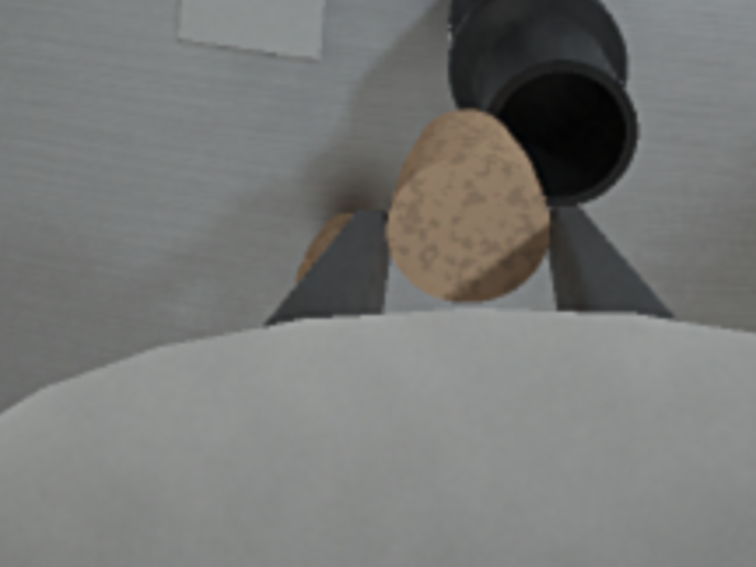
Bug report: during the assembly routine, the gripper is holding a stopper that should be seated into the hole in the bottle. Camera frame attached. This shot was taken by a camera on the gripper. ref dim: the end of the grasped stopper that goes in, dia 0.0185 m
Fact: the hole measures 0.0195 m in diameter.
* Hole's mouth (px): (560, 136)
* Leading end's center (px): (464, 156)
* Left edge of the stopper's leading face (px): (415, 165)
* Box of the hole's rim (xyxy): [493, 71, 626, 197]
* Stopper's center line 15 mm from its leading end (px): (466, 197)
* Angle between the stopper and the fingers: 1 degree
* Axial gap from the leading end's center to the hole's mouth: 0.2 mm
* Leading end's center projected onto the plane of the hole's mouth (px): (464, 156)
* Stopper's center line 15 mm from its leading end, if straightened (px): (465, 197)
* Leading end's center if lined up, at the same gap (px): (560, 136)
